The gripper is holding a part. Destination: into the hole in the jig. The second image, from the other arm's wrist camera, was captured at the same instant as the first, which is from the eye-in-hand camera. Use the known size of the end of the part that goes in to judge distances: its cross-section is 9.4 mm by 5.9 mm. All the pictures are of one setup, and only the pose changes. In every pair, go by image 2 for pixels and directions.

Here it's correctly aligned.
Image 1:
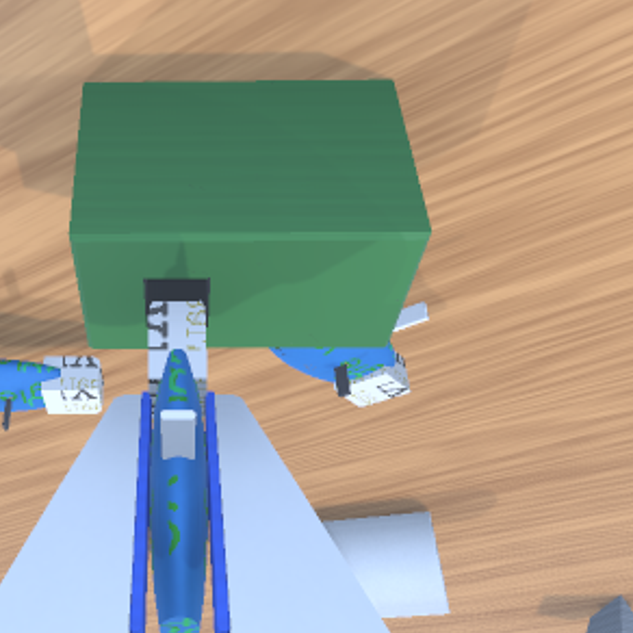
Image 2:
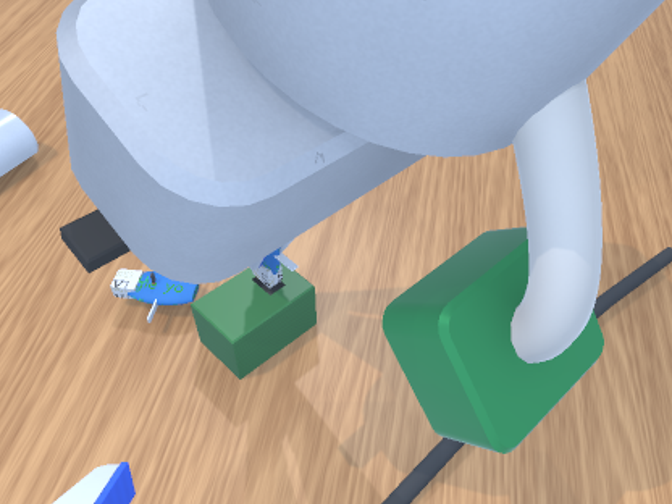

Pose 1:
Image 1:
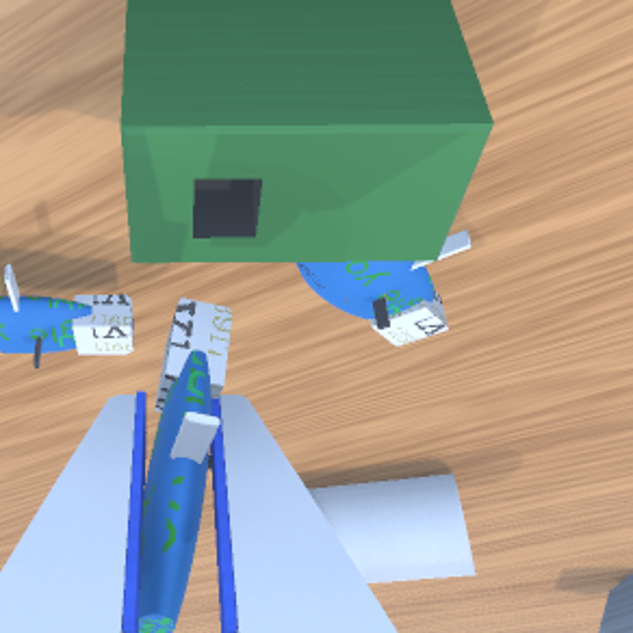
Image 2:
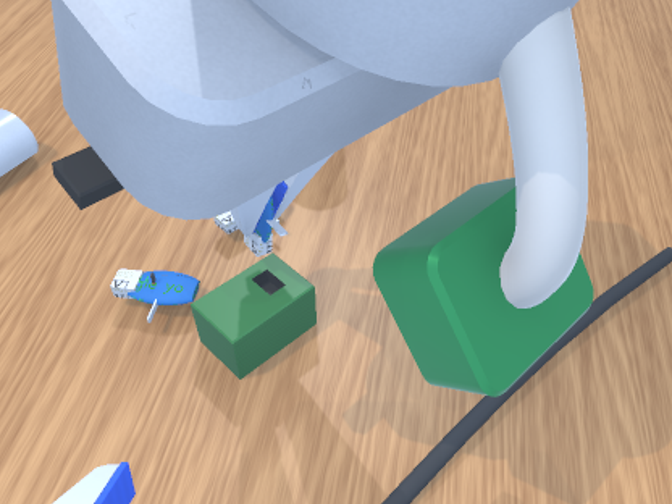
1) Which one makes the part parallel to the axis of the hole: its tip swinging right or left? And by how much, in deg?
Right, 7°

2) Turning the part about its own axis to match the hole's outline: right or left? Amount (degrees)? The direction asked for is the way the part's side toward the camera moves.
Right, 9°

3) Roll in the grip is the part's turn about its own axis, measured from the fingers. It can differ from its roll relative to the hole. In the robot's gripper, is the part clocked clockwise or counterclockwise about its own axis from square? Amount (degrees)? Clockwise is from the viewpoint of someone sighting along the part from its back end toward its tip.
Clockwise, 9°

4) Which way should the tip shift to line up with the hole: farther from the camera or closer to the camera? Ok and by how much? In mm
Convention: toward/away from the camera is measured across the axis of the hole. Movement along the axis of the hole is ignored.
Closer, 9 mm

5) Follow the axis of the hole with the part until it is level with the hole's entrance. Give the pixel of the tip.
[260, 265]

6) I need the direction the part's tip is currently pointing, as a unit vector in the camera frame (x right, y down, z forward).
[-0.18, 0.73, 0.66]

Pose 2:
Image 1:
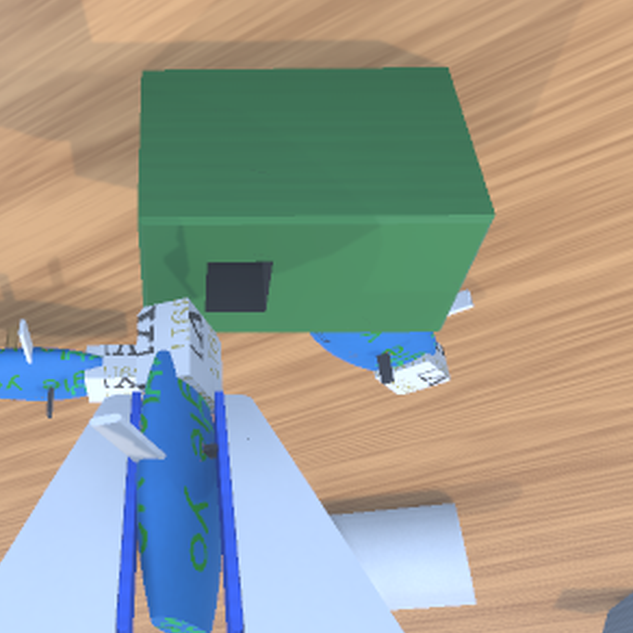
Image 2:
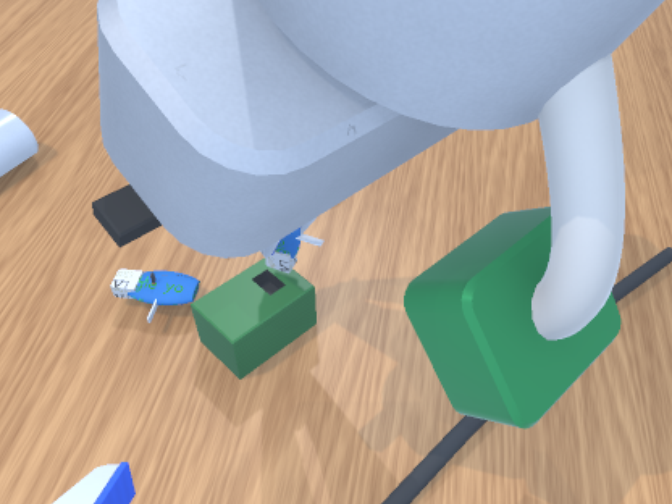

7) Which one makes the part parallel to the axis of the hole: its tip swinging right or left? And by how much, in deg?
Right, 1°

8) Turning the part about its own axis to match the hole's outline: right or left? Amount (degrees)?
Left, 23°

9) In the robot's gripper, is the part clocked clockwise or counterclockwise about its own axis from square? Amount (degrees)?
Counterclockwise, 23°

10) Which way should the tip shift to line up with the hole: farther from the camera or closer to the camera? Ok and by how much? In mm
Closer, 4 mm

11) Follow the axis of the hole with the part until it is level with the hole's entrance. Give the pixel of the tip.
[282, 272]

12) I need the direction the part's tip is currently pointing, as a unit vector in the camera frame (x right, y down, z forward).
[-0.09, 0.66, 0.75]
